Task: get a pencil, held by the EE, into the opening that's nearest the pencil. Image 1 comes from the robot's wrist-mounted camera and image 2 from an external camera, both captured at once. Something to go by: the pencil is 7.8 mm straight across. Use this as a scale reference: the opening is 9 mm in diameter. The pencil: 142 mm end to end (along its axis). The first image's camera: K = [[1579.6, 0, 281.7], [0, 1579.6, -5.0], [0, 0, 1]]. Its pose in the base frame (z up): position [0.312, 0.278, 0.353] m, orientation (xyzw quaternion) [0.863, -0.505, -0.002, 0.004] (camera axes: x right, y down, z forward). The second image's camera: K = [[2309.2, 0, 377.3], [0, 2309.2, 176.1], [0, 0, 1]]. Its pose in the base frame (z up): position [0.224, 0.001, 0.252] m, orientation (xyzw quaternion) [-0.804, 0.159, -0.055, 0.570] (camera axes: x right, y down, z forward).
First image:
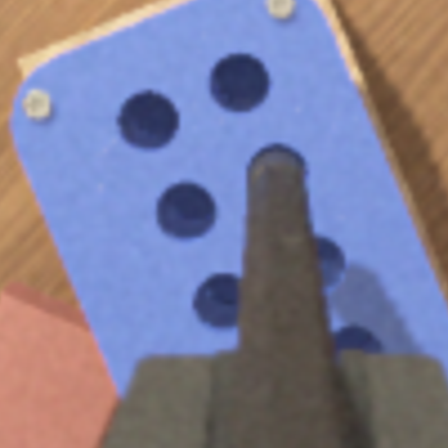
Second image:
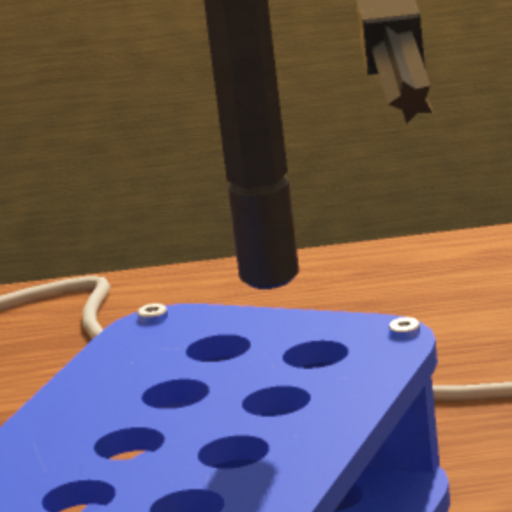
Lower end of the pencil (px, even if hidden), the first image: [276, 178]
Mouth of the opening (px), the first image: [277, 174]
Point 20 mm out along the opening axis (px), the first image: [276, 193]
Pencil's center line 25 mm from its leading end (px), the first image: [278, 208]
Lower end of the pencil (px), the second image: [270, 280]
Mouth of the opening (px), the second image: [276, 400]
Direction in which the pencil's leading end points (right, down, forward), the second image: [0.09, 0.93, 0.36]
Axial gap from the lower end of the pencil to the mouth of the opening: 16 mm
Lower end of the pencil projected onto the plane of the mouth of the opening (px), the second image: [283, 396]
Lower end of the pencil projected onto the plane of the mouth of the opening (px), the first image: [277, 164]

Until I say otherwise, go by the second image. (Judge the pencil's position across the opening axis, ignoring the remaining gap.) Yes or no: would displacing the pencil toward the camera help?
Yes
